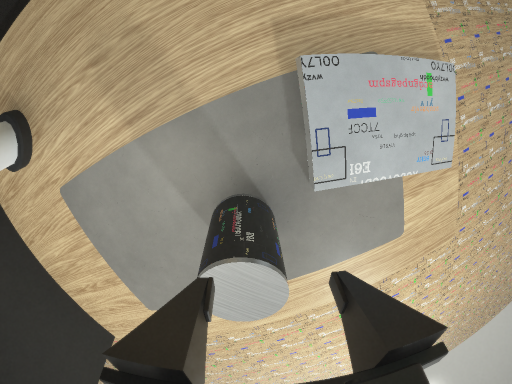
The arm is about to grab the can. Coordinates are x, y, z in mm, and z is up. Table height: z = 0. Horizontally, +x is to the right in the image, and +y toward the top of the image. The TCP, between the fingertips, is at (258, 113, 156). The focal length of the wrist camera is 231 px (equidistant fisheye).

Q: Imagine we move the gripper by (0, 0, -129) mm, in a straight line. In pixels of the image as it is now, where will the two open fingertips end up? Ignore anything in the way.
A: (230, 178) and (287, 177)

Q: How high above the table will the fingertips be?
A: 27 mm

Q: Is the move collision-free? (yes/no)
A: yes

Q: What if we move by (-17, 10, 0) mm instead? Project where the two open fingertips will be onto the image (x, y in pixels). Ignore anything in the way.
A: (174, 265) and (297, 264)

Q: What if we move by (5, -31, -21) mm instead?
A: (232, 292) and (318, 287)
